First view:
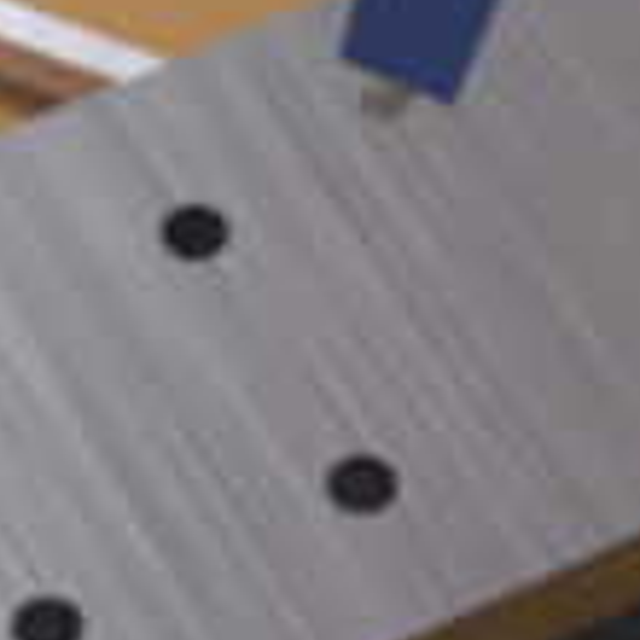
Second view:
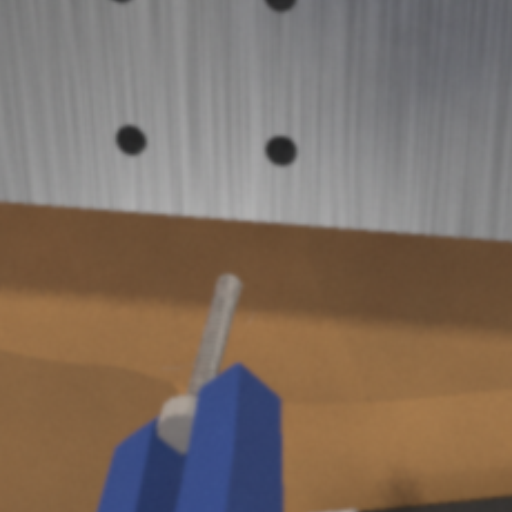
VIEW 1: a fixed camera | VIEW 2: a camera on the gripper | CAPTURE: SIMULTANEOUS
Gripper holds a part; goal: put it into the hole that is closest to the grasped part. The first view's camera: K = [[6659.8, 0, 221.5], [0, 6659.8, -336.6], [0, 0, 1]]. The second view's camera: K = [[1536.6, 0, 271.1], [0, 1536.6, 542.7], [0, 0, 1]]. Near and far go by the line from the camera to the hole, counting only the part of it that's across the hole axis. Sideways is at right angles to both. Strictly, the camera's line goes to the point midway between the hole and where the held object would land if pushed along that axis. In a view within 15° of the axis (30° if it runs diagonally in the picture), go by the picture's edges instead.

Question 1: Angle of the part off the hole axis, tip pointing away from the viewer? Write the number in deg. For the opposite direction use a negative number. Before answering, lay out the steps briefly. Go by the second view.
If it were straight, the part would be seen about 31° from end-on
It's seen about 47° from end-on
Its rear end leans 47 - 31 = 16° away from the viewer, so its tip points toward the viewer
Answer: -16

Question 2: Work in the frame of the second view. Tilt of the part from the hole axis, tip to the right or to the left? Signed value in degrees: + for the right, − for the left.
-6

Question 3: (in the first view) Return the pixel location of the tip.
x=383, y=99

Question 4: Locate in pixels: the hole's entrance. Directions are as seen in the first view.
x=362, y=484

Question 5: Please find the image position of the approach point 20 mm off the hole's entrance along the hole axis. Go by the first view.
x=367, y=289

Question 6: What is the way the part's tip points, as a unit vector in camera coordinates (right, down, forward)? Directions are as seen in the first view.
[-0.13, 0.45, 0.88]

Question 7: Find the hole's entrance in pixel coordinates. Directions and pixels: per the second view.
x=281, y=151

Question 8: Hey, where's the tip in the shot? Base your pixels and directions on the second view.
x=229, y=282

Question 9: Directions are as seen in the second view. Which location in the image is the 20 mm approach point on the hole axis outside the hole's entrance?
x=253, y=215

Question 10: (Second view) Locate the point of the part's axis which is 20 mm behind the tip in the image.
x=195, y=409

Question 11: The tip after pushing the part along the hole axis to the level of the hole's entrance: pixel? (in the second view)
x=286, y=152

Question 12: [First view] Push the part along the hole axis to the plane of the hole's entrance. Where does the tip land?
x=373, y=481
